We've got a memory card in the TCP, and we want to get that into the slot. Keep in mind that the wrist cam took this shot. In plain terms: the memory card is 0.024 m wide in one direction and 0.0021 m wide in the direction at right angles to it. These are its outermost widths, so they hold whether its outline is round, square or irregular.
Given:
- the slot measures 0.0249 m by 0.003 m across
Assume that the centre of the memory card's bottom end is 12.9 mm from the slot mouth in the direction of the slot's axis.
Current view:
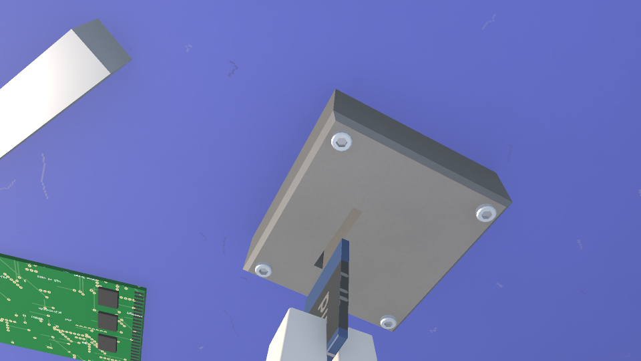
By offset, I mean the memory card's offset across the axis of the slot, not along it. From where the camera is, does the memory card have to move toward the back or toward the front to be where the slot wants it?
front

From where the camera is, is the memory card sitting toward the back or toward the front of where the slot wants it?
back

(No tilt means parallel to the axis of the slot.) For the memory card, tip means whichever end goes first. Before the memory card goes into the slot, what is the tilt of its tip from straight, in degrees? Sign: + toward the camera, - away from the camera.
-2.2°

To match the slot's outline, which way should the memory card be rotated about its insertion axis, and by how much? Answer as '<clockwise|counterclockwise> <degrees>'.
clockwise 3.3
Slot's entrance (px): (337, 239)
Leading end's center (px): (326, 271)
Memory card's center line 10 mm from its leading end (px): (324, 297)
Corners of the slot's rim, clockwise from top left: (353, 207), (362, 211), (322, 269), (313, 265)
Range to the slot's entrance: 13.1 cm
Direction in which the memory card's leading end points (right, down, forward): [0.07, -0.48, 0.88]
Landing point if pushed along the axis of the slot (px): (328, 241)
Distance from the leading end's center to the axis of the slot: 3 mm
